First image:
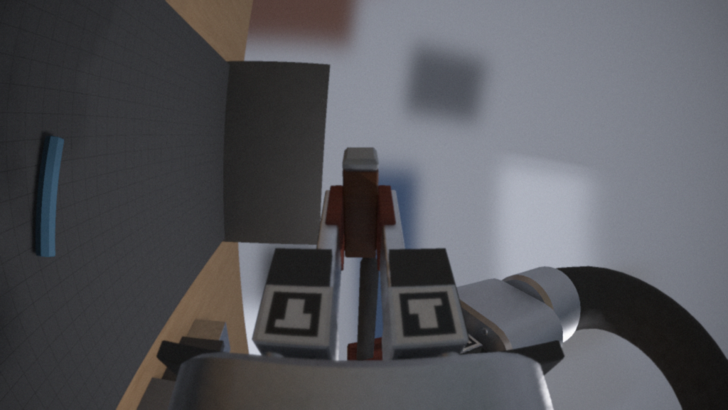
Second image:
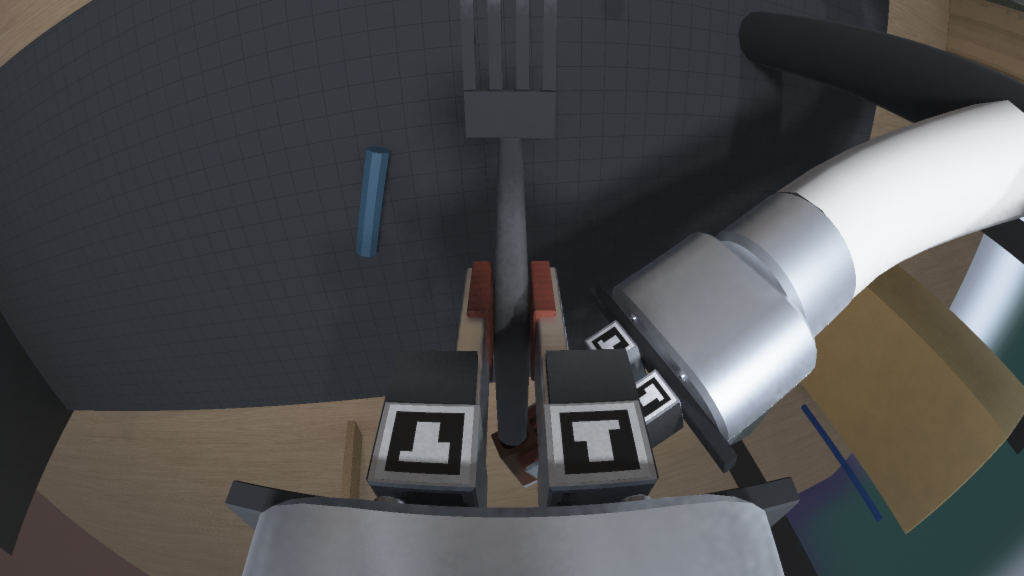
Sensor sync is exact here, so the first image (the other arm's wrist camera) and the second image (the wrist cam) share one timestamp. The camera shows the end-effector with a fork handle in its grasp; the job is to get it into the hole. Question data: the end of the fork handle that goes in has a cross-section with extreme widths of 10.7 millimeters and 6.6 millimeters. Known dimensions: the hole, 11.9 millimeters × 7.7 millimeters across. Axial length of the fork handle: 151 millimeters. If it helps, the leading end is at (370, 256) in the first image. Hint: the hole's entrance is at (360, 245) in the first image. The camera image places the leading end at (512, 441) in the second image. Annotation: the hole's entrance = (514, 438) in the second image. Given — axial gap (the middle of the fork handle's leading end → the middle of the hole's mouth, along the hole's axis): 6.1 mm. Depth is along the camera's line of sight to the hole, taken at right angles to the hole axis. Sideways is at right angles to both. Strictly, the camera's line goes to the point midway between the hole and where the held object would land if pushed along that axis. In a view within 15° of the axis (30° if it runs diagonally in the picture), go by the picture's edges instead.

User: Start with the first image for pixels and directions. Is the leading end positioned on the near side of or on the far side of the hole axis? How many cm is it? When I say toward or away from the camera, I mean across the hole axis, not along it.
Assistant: 0.08 cm to the far side

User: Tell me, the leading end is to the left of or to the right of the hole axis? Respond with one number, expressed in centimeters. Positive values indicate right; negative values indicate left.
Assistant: +0.41

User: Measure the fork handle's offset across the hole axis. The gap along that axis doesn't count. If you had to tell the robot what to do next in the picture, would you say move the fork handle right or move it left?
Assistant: I'd say move it left.

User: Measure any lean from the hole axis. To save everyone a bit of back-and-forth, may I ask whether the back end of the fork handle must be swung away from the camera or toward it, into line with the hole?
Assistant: Away

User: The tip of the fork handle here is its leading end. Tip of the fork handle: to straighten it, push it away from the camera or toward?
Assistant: Toward
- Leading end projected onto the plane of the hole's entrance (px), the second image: (516, 447)
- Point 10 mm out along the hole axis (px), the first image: (360, 264)
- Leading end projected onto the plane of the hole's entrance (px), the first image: (370, 244)

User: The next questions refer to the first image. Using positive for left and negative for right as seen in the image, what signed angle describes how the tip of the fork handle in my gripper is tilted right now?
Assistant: -1.6°

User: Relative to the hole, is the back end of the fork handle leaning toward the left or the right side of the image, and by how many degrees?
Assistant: Toward the left side, 1.6 degrees
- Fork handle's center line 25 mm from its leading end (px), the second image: (512, 401)
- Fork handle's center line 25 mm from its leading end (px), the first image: (367, 305)

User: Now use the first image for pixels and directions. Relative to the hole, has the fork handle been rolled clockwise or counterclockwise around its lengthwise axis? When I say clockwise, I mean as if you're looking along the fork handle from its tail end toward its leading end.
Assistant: Clockwise

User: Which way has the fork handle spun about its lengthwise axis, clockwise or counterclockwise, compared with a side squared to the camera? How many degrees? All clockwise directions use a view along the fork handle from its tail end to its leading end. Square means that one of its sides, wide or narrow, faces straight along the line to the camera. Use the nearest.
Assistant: 28.6° clockwise
